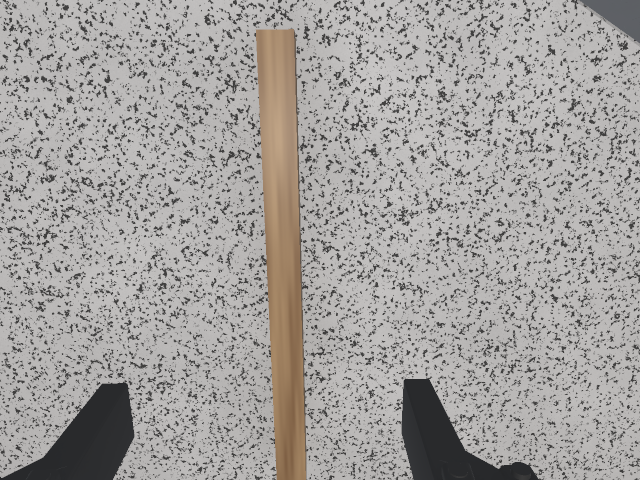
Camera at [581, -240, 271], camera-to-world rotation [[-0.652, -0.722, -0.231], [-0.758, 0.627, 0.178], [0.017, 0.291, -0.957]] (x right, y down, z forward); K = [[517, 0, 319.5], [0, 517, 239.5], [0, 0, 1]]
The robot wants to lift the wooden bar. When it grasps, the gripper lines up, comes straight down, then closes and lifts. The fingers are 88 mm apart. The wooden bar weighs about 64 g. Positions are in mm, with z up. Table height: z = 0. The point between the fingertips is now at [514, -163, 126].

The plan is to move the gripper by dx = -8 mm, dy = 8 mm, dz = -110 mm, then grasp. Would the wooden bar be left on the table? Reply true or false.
false
